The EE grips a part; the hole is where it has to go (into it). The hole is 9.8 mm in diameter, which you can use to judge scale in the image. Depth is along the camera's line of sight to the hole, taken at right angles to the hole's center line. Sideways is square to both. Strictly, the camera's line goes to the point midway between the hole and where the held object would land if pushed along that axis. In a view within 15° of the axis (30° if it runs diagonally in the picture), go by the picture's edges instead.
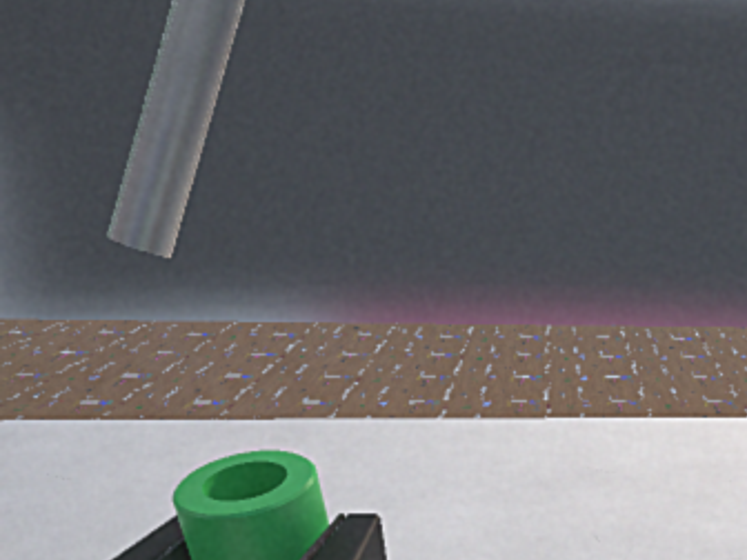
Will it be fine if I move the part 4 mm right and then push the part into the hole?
No. Swing the part's tail end 29° left and 10° towards the camera, pivoting on its tip. Then make that move, and slide it straight in.
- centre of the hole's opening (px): (245, 480)
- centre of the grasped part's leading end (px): (139, 247)
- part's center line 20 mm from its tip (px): (192, 61)
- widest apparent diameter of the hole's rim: 87 px
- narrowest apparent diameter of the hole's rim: 36 px
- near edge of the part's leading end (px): (142, 250)
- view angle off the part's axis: 85°
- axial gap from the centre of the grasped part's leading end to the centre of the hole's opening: 30 mm
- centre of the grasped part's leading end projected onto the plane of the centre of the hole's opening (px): (215, 492)
